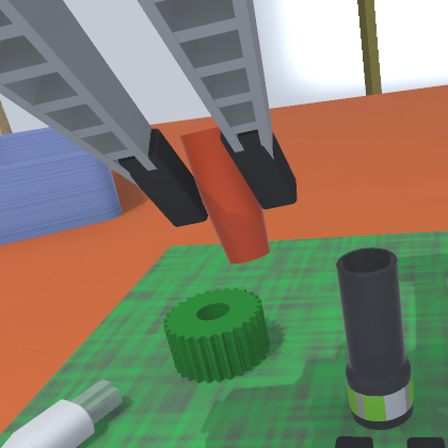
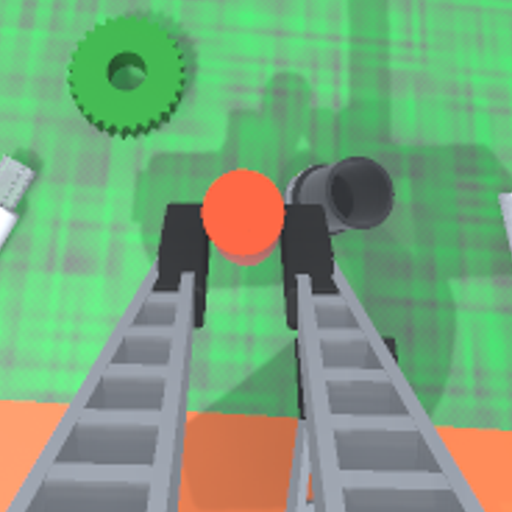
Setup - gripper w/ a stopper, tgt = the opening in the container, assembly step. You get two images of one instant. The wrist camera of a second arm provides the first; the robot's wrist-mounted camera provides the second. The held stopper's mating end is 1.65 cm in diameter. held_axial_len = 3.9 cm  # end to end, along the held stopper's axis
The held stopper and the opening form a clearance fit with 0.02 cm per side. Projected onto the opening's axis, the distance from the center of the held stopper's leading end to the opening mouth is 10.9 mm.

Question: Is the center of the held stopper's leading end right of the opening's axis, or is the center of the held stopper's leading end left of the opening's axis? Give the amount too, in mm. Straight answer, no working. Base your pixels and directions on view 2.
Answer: 34.1 mm left
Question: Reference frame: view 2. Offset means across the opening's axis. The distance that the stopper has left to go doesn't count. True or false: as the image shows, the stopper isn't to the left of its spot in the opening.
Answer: False
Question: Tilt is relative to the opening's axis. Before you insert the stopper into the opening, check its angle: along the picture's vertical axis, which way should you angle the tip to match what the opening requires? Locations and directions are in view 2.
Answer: Up
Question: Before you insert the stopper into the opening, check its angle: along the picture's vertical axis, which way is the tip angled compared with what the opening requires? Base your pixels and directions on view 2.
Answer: Down
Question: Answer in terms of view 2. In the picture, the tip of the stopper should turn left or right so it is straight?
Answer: left
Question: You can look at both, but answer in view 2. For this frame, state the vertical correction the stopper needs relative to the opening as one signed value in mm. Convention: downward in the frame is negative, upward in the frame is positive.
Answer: +12.8 mm
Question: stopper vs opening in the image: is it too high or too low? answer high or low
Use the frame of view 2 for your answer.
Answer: low
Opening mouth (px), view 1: (366, 260)
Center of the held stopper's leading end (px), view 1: (249, 256)
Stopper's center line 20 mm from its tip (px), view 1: (230, 191)
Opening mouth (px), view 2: (360, 192)
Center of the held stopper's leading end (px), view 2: (247, 240)
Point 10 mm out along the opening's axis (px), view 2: (370, 190)
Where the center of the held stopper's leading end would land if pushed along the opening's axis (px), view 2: (242, 240)
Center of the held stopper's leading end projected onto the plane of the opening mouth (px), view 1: (256, 287)
